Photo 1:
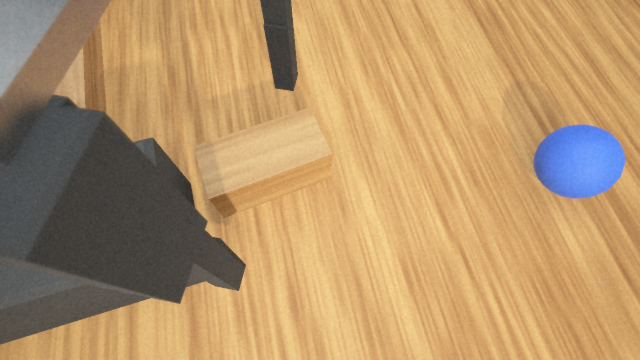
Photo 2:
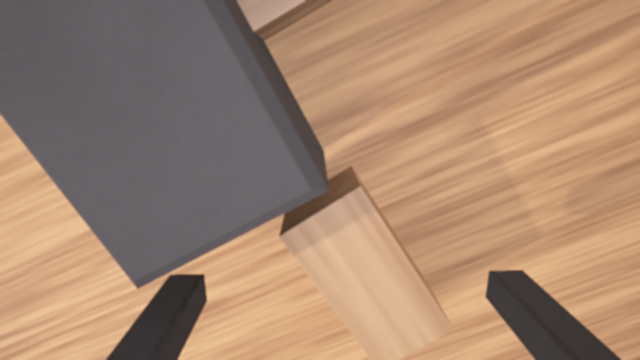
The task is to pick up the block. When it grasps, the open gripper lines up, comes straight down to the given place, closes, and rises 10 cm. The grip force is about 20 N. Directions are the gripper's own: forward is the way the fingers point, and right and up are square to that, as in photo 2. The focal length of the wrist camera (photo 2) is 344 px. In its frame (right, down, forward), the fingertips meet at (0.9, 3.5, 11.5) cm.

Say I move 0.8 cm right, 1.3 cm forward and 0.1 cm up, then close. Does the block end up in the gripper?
Yes

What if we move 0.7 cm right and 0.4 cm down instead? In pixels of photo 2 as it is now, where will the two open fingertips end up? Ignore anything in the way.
(227, 296) and (504, 292)
